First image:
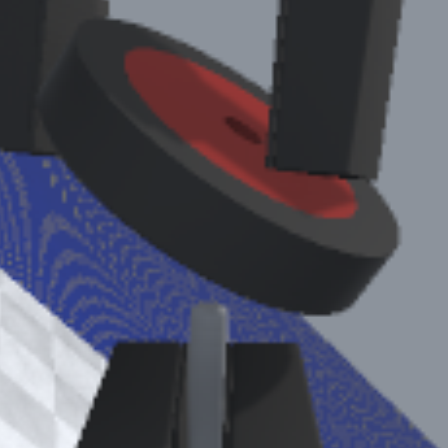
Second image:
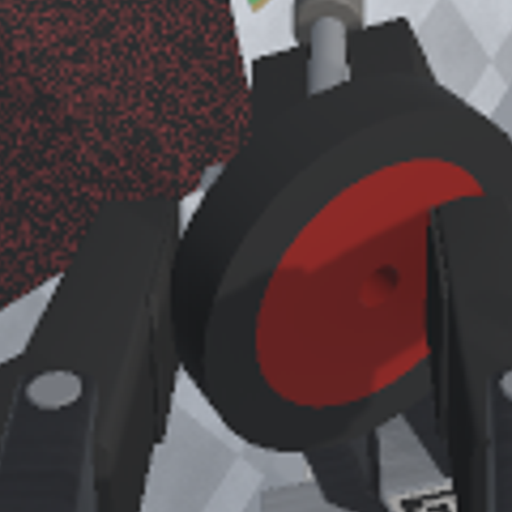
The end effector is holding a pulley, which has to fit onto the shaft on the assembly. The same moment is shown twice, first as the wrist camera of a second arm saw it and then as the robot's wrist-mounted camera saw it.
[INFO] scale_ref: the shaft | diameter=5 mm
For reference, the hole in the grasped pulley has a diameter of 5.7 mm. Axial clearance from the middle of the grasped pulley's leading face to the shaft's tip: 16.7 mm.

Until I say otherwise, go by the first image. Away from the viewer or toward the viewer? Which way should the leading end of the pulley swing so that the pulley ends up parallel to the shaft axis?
toward
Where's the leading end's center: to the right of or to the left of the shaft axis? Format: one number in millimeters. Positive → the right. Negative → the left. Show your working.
Leading end at [200, 191], shaft at [208, 305]
Gap along the axis ≈ 16.7 mm
Pushed straight on, it lands at [199, 319]
Its miss has a component of 9.3 px to the left
Scale that way ≈ 7.63 px/mm
Offset = 9.3 / 7.63 = 1.2 mm
Answer: -1.2
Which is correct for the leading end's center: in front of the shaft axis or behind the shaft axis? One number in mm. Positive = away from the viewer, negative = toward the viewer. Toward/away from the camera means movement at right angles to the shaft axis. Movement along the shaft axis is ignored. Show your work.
The first image: leading end at [200, 191], shaft at [208, 305]
The second image: leading end at [333, 241], shaft at [326, 121]
Let g be the gap along the axis, d the offset away from the first image's camera, and s the offset to the right in the first image
s ≈ -1.2 mm
In the first image it looks 14.3 mm out along the axis: 0.96 g + 0.27 d = 14.3
In the second image it looks 14.9 mm out along the axis: 0.57 g - 0.76 d - 0.31 s = 14.9
Solving: g = 16.7 mm, d = -6.6 mm
Answer: -6.6
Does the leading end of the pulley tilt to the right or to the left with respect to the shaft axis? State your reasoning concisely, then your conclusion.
Leading end at [200, 191]
10 mm back along its center line: [244, 128]
If it were straight, that would be at [201, 112]
The difference has a component of 42.7 px to the right
At about 8.04 px/mm, that's 42.7 / 8.04 = 5.3 mm
Its tail end leans asin(5.3 / 10) = 32° that way, so its leading end points to the left
Answer: left
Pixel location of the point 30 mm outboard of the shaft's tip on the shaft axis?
[211, 81]
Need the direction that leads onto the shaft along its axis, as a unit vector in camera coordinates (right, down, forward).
[-0.01, 0.99, 0.14]
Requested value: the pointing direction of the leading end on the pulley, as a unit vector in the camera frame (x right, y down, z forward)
[-0.55, 0.78, 0.30]
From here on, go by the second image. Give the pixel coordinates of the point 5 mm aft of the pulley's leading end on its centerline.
[356, 263]
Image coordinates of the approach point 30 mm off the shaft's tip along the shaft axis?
[322, 273]
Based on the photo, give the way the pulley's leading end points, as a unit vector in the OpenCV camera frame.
[-0.56, -0.39, 0.73]
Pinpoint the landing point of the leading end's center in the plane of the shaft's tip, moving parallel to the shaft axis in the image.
[334, 161]
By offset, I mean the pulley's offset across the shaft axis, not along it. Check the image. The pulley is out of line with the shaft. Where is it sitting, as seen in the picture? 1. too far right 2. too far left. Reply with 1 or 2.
1
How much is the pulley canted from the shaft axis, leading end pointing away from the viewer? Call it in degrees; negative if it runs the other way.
1
